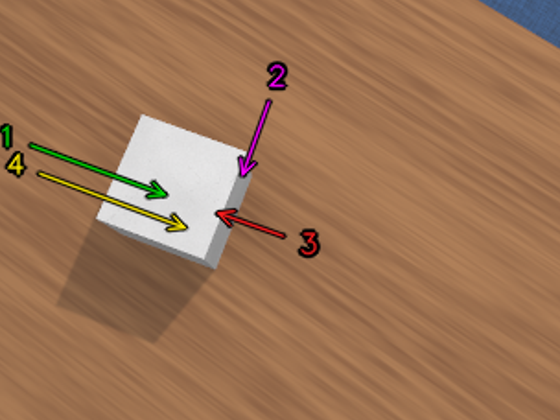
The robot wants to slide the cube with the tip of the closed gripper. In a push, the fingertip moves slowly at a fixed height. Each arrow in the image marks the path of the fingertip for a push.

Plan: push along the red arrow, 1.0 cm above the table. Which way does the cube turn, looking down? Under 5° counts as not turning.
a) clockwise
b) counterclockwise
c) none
c
